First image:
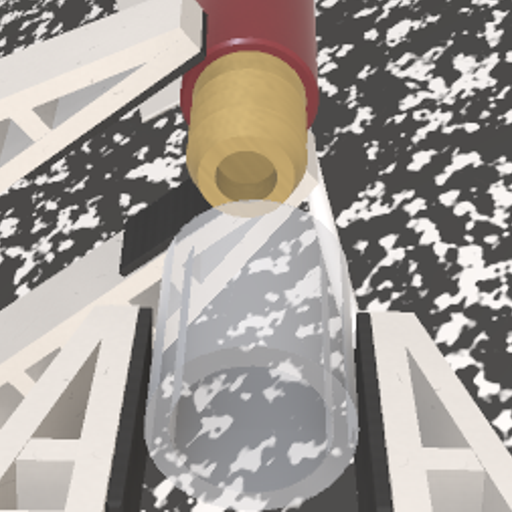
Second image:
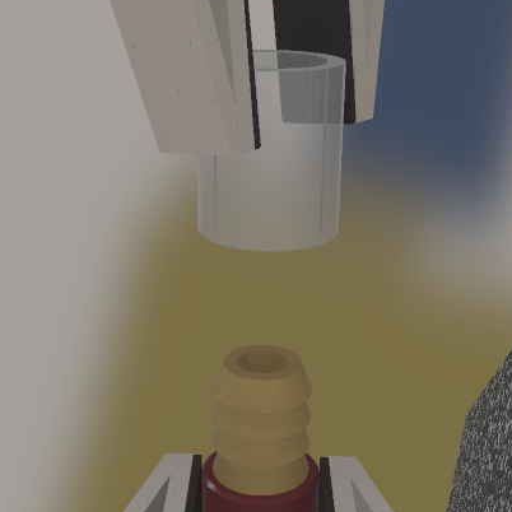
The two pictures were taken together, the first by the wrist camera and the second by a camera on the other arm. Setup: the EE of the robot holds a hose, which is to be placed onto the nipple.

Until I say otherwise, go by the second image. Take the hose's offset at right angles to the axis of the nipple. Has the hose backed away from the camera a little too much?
Yes

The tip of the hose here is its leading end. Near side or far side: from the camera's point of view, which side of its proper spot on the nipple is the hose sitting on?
Far side

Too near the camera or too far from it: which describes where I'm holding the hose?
Too far from it.
